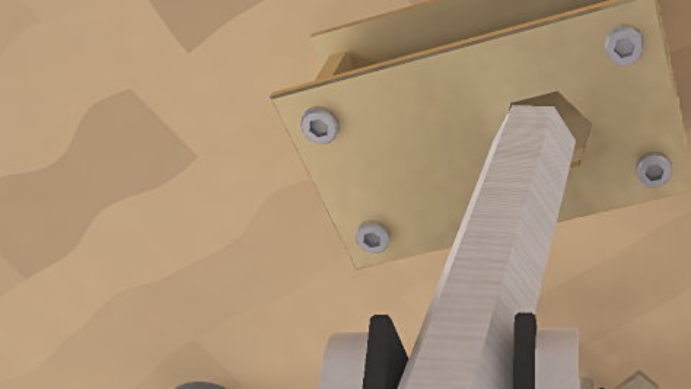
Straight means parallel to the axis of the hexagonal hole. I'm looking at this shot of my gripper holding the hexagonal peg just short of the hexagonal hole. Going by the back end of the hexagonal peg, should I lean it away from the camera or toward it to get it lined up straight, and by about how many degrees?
Toward the camera, 2°

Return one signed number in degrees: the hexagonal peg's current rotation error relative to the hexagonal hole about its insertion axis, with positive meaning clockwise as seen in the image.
14

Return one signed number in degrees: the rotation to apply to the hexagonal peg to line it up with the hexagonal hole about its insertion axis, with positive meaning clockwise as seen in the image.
-14

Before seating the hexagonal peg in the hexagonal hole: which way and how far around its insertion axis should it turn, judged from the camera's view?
counterclockwise 14°

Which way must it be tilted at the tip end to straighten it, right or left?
left

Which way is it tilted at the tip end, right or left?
right

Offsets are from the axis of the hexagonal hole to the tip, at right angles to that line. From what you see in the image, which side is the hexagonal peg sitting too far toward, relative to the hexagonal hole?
The left
